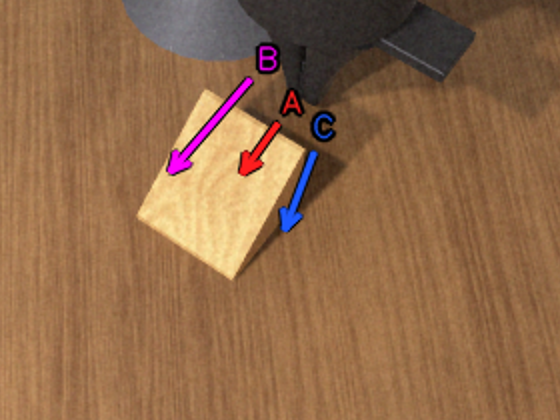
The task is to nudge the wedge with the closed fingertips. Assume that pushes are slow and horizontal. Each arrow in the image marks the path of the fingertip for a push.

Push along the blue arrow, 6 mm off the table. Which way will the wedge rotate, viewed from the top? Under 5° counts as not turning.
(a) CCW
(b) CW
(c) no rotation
b
